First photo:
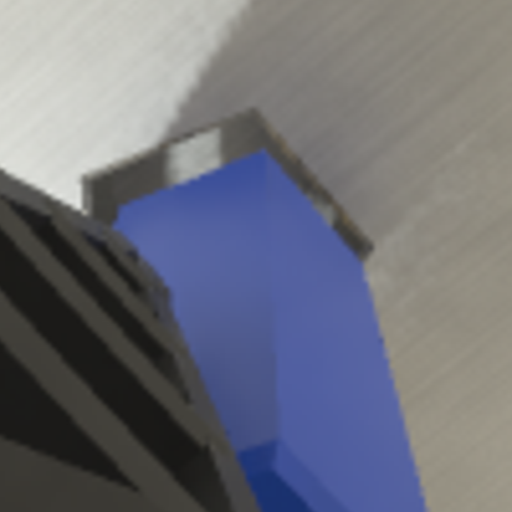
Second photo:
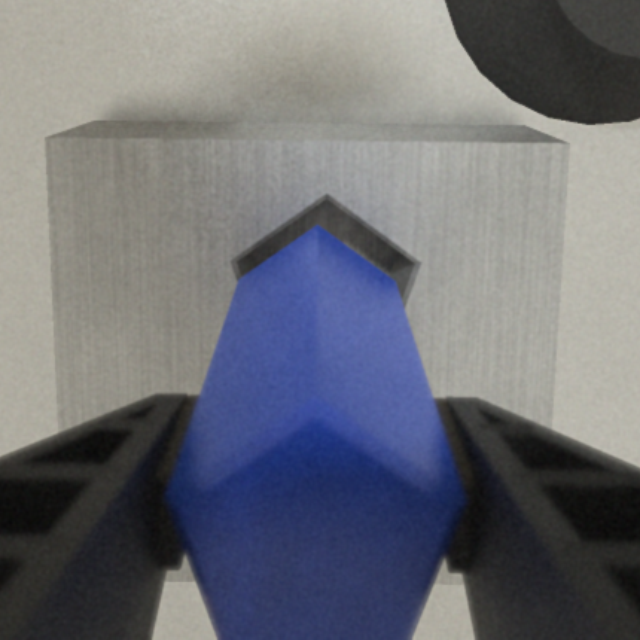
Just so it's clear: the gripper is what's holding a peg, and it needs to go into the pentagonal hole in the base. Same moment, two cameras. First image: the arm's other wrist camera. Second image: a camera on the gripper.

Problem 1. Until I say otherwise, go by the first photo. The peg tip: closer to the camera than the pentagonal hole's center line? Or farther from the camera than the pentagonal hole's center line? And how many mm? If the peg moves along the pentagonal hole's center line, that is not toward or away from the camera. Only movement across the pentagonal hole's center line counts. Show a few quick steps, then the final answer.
The first photo: tip at (232, 269), pentagonal hole at (216, 258)
The second photo: tip at (316, 303), pentagonal hole at (325, 291)
Let g be the gap along the axis, d the offset away from the first photo's camera, and s the offset to the right in the first photo
s ≈ 2.0 mm
In the first photo it looks 1.2 mm out along the axis: 0.29 g + 0.96 d - 0.02 s = 1.2
In the second photo it looks 2.0 mm out along the axis: 0.27 g - 0.69 d + 0.67 s = 2.0
Solving: g = 3.2 mm, d = 0.3 mm
=> 0.3 mm farther
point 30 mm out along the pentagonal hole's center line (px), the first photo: (209, 347)
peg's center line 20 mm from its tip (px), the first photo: (230, 328)
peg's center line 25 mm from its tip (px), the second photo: (316, 349)
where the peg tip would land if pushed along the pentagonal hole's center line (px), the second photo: (316, 298)
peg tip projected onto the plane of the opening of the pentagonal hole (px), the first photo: (233, 261)
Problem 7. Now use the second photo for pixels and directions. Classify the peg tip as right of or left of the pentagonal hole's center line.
left
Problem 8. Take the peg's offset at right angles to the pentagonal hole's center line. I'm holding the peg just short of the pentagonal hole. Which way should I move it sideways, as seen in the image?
Right.
